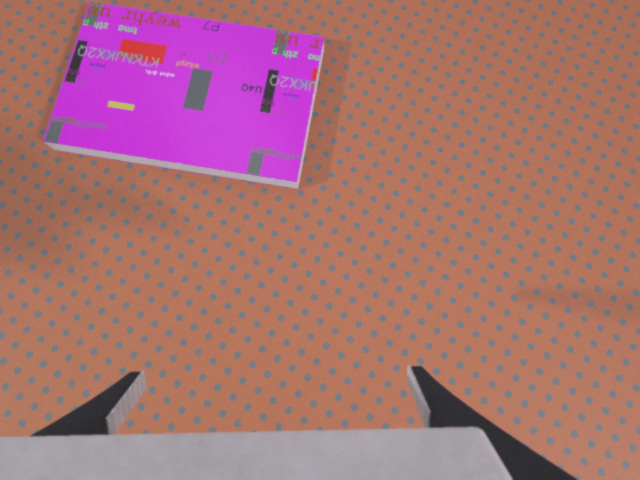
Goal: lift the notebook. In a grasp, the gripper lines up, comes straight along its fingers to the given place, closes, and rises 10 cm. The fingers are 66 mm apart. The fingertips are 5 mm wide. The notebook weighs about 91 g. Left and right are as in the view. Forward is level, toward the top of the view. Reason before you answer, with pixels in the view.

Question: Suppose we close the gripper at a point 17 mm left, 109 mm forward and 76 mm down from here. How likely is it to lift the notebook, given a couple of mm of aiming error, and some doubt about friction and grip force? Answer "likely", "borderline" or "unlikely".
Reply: Open fingertips: [193, 128] and [329, 126]
Their height above the table: 16 mm
Way in: clear.
Between the pads: nothing. They close 5 mm short of it.
Answer: unlikely
